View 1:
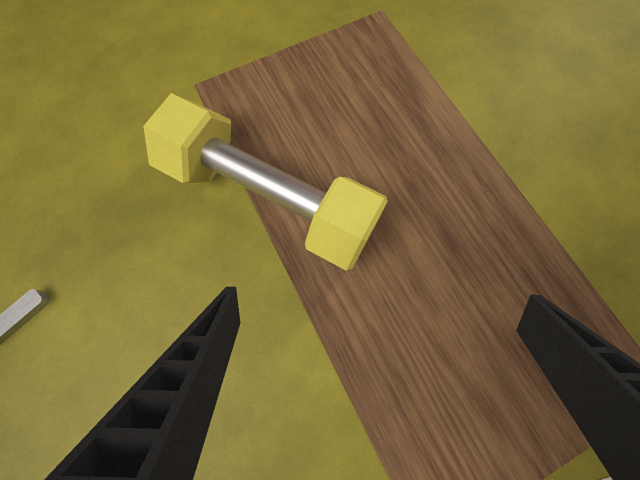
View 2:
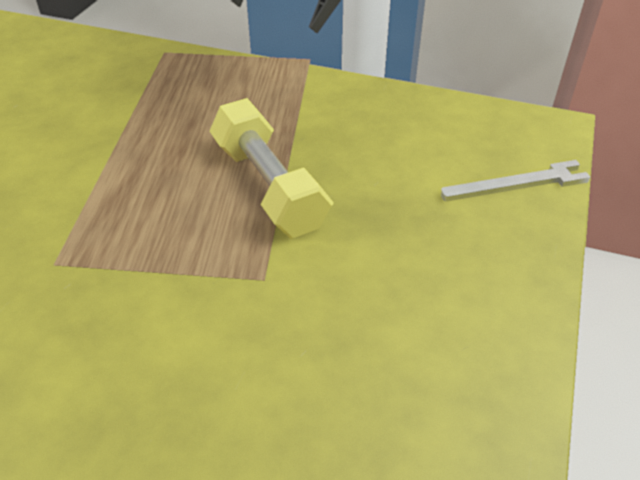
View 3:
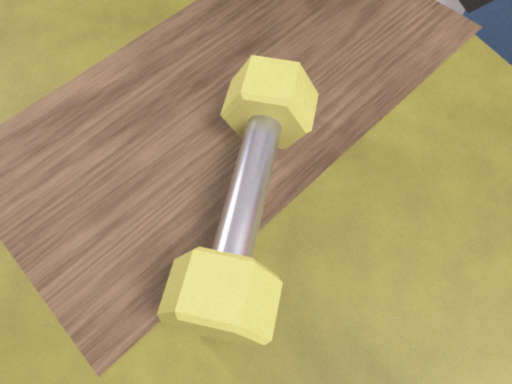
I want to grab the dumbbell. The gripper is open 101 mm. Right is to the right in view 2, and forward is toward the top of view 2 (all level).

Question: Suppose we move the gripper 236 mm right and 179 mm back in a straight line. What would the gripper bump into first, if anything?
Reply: Nothing
